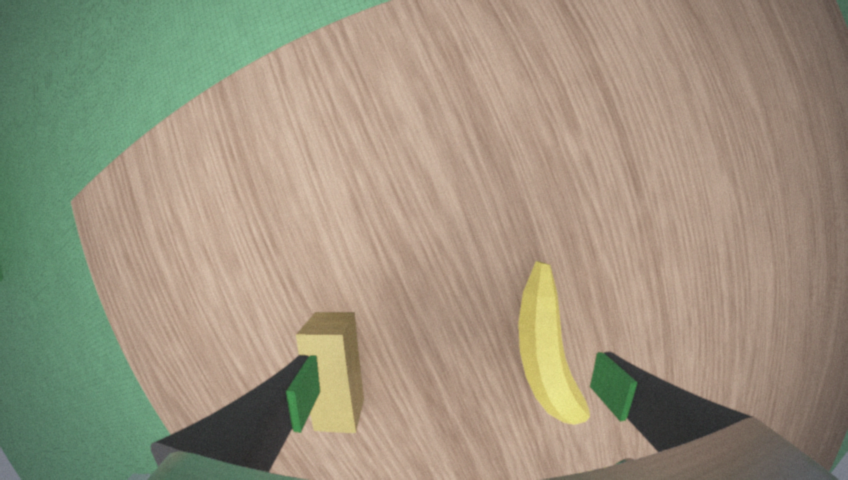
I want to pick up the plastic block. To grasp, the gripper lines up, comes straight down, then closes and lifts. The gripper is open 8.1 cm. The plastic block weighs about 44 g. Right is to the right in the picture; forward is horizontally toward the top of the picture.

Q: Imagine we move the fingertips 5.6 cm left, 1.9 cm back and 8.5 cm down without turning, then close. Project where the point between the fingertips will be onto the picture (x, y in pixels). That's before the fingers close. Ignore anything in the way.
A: (336, 329)

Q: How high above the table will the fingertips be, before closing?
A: 1.6 cm

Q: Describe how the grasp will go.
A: It's held firmly, and lifts cleanly.

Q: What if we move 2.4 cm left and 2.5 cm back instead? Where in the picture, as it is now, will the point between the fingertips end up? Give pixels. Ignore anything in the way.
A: (381, 446)

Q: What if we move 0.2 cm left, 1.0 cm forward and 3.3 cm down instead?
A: (447, 308)

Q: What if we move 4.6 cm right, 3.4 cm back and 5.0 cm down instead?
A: (544, 381)

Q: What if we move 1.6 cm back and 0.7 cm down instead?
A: (457, 411)
